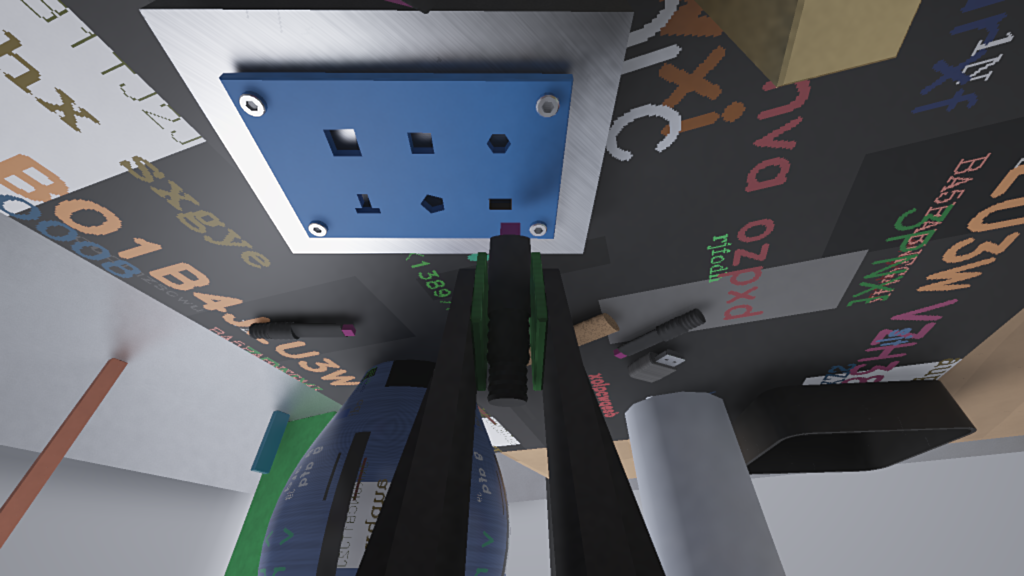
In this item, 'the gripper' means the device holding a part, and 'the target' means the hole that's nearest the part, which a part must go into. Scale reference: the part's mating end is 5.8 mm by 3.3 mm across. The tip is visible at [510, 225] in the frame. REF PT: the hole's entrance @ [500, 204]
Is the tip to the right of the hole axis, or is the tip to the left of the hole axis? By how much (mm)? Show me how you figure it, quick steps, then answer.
Tip at [510, 225], hole at [500, 204]
Gap along the axis ≈ 6.3 mm
Pushed straight in, it lands at [510, 211]
Its miss has a component of 10.2 px to the right
Scale that way ≈ 3.35 px/mm
Offset = 10.2 / 3.35 = 3.0 mm
Answer: Right, 3.0 mm
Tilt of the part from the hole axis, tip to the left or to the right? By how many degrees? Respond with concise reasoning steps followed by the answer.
Tip at [510, 225]
50 mm back along its center line: [507, 399]
If it were straight, that would be at [510, 389]
The difference has a component of 2.1 px to the left
At about 4.62 px/mm, that's 2.1 / 4.62 = 0.5 mm
Its back end leans asin(0.5 / 50) = 1° that way, so its tip points to the right
Answer: Right, 1°
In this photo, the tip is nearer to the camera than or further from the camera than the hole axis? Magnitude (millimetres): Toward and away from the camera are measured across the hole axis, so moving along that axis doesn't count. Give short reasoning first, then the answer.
Tip at [510, 225], hole at [500, 204]
Gap along the axis ≈ 6.3 mm
Pushed straight in, it lands at [510, 211]
Its miss has a component of 7.1 px further from the camera
Scale that way ≈ 2.6 px/mm
Offset = 7.1 / 2.6 = 2.7 mm
Answer: Further, 2.7 mm
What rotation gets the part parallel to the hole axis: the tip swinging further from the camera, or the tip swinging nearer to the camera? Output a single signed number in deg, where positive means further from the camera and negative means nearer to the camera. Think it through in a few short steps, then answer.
If it were straight, the part would be seen about 43° from end-on
It's seen about 50° from end-on
Its back end leans 50 - 43 = 7° further from the camera, so its tip points nearer to the camera
Answer: 7
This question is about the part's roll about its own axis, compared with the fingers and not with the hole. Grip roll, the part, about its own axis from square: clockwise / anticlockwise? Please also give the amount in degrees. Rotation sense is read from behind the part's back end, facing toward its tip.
0°
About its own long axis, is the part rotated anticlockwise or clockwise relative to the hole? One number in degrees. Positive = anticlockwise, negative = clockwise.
0
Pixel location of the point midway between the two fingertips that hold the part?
[509, 287]
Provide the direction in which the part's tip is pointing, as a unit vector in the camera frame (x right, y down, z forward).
[0.01, -0.85, 0.52]
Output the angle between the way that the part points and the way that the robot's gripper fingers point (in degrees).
21°
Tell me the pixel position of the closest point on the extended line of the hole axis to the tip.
[500, 218]
